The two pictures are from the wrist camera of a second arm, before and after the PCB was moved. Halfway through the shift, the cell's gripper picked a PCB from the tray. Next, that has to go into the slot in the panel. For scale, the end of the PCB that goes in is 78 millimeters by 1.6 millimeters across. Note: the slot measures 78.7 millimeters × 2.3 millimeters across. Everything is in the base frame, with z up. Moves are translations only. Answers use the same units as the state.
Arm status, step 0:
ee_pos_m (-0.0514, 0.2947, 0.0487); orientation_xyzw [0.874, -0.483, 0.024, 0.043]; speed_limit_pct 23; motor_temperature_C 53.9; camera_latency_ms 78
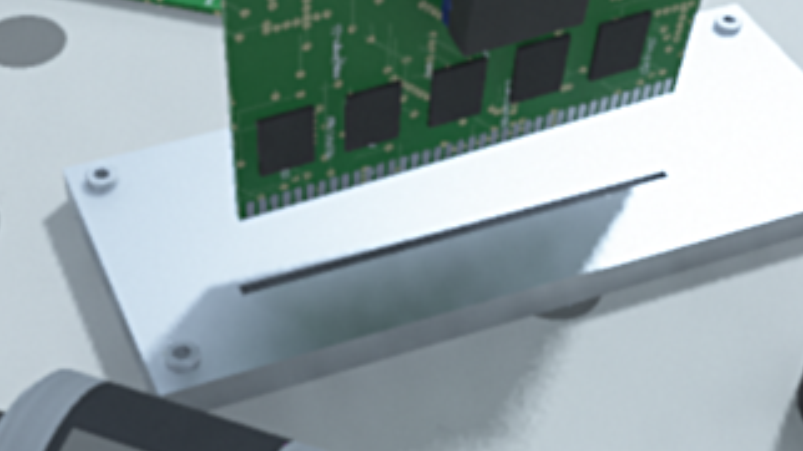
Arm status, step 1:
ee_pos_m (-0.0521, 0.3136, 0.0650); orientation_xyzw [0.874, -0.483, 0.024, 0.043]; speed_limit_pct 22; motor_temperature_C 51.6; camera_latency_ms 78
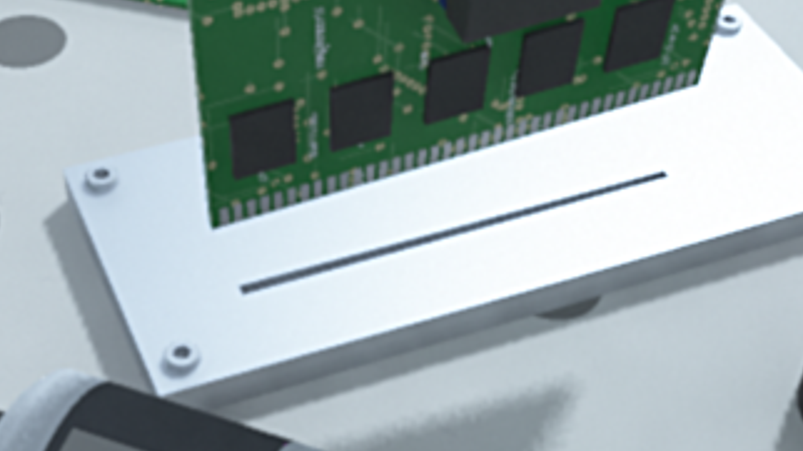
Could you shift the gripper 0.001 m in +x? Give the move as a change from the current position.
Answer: (0.0010, 0.0000, 0.0000)
